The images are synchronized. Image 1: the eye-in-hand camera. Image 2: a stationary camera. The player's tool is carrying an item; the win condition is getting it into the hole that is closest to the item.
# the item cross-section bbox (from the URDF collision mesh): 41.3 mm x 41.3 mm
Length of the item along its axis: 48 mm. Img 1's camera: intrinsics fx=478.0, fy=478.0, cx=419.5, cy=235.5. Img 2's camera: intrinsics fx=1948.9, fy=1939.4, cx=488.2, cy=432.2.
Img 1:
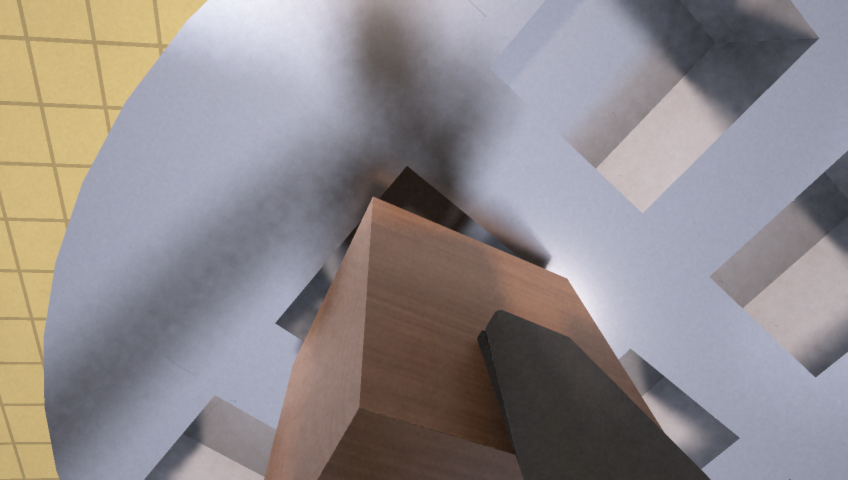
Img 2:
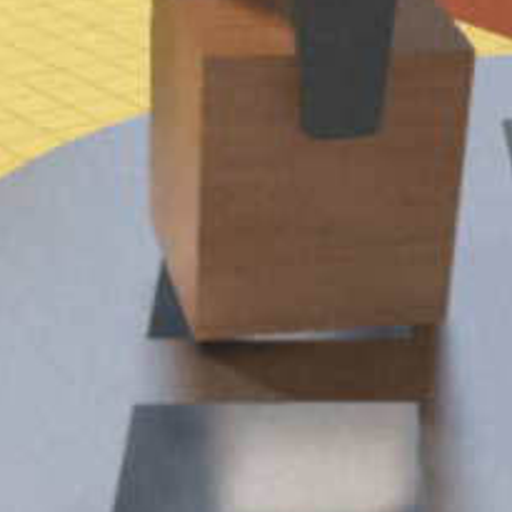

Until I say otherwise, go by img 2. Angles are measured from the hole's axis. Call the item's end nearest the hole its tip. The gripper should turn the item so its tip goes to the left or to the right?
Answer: So the tip goes to the right.
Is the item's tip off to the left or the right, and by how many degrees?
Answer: The left, 3.8°
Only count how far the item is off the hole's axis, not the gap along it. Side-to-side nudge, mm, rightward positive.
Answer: -1.8 mm
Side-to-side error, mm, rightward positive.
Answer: 1.8 mm
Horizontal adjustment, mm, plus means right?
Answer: -1.8 mm
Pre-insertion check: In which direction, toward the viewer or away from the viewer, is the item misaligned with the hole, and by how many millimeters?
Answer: Toward the viewer, 0.7 mm
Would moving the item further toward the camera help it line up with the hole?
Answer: No
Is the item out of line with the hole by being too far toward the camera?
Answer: Yes
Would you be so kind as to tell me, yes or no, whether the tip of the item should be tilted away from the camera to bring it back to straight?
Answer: No
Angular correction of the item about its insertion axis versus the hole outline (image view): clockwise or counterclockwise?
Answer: clockwise
